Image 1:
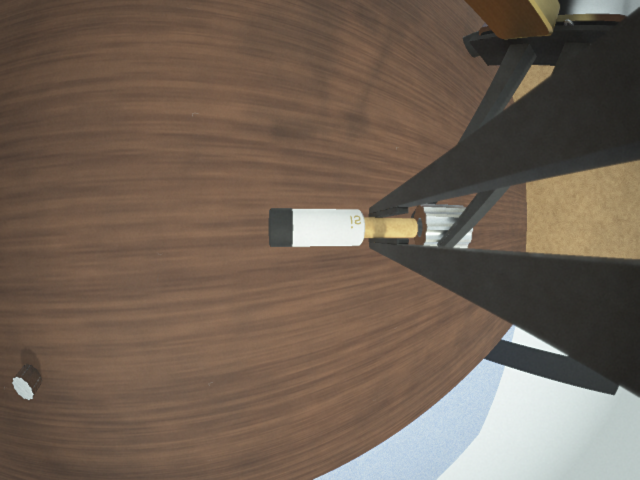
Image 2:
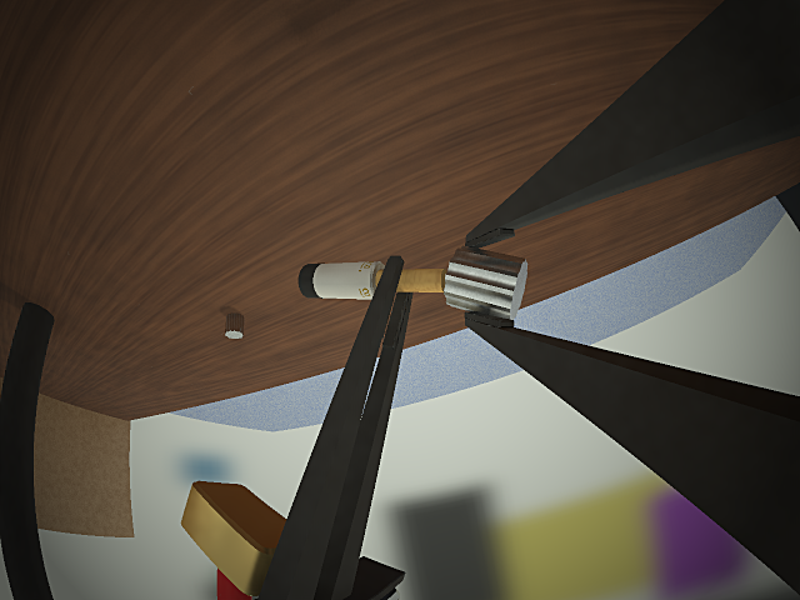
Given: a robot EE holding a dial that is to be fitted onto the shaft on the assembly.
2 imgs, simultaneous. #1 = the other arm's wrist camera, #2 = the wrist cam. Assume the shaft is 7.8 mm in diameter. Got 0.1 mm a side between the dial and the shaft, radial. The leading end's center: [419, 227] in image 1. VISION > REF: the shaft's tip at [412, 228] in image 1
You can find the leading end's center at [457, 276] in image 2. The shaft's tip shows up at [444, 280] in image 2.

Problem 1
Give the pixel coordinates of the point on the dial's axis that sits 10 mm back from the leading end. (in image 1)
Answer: [440, 227]
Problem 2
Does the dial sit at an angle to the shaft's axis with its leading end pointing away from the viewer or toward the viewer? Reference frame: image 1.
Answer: Away
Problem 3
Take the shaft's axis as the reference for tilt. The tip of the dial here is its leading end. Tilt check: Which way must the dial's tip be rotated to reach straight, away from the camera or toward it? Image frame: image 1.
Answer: The tip must be rotated 14.1° toward the camera.
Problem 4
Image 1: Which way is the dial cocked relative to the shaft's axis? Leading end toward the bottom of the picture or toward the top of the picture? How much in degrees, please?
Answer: 0.2° up
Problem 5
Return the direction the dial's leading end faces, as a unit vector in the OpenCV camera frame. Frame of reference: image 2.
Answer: [-0.82, -0.24, 0.52]
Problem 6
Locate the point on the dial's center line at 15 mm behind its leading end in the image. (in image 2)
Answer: [501, 286]
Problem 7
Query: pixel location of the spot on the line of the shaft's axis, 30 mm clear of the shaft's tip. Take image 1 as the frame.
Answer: [465, 228]
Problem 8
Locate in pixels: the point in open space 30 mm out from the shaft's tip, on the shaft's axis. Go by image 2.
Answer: [537, 281]
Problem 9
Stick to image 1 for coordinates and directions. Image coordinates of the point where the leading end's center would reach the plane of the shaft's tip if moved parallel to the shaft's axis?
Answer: [411, 227]
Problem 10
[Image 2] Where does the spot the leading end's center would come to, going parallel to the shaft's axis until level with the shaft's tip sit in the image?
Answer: [444, 276]
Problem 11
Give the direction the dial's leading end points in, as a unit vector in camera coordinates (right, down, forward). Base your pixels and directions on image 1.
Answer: [-0.99, -0.01, 0.11]
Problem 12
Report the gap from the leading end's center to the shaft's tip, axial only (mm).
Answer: 4
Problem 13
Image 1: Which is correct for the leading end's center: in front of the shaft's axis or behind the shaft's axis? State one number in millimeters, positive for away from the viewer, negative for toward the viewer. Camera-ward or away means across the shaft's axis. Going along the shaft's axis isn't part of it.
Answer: +2
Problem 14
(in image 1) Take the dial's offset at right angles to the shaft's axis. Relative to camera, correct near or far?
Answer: Near
